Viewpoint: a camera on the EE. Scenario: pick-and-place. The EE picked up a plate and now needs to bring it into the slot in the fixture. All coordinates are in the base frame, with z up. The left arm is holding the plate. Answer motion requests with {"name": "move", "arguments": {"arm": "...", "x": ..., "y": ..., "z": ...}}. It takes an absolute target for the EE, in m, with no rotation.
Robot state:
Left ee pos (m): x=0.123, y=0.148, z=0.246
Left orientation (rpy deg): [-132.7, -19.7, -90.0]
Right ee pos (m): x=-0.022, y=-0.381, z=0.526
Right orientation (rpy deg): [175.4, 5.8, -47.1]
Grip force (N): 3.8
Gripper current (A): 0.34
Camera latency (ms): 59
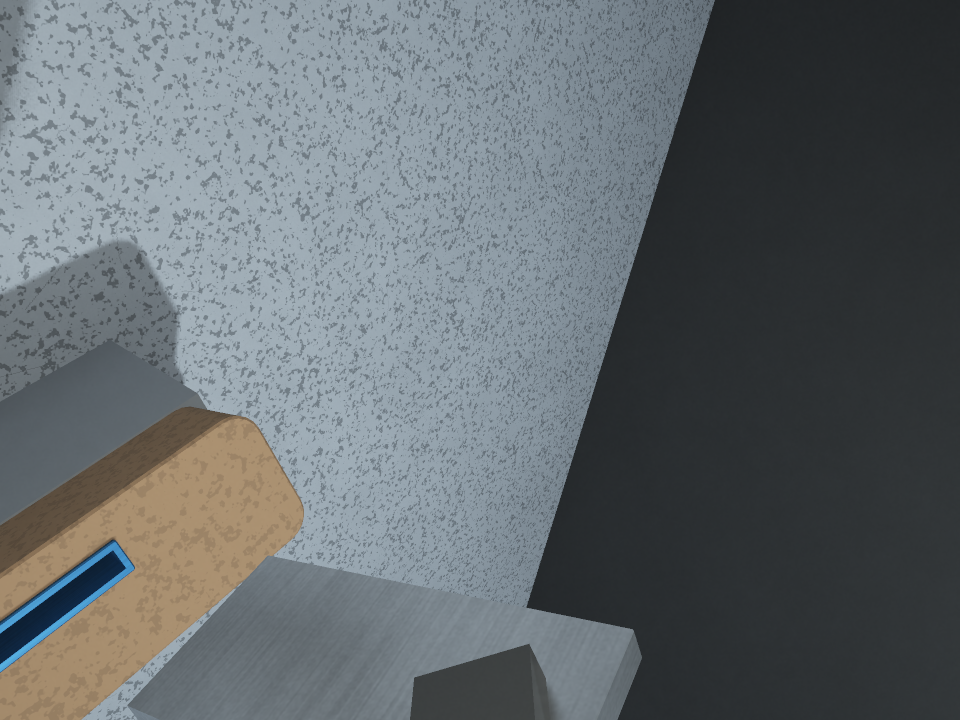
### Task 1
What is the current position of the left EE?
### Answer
x=0.123, y=0.148, z=0.246

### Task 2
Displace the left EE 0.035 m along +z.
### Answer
{"name": "move", "arguments": {"arm": "left", "x": 0.123, "y": 0.148, "z": 0.281}}
